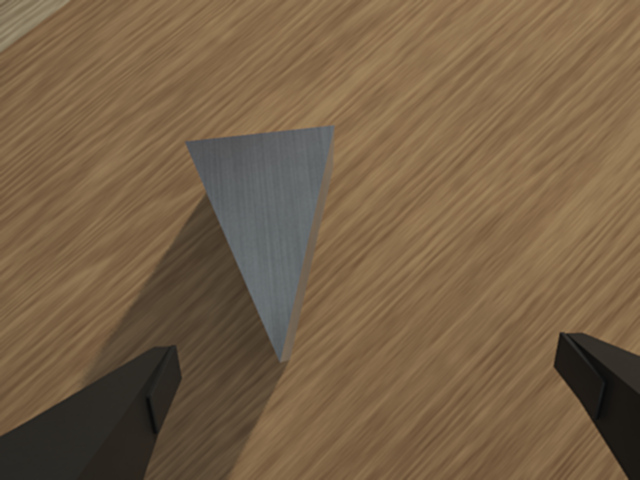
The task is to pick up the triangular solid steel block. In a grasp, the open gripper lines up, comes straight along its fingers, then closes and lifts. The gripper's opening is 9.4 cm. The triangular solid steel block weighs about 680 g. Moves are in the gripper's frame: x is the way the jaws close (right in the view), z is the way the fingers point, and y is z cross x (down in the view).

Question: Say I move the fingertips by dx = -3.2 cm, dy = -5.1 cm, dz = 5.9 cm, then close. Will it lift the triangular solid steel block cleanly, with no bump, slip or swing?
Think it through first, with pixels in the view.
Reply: Open fingertips: (109, 126) and (395, 116)
Their height above the table: 5.3 cm
Way in: clear.
Between the pads: nothing. They close 1.1 cm short of it.
Answer: No.

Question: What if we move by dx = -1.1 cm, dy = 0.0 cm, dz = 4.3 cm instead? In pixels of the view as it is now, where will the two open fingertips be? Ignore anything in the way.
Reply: (183, 284) and (462, 275)

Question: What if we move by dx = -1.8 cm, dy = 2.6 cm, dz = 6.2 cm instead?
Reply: (188, 320) and (425, 312)

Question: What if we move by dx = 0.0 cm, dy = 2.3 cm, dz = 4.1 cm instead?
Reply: (221, 341) and (488, 333)

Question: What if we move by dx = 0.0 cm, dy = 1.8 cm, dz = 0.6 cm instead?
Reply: (195, 402) and (534, 392)

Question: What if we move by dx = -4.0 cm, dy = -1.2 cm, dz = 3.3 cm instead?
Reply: (75, 268) and (379, 257)
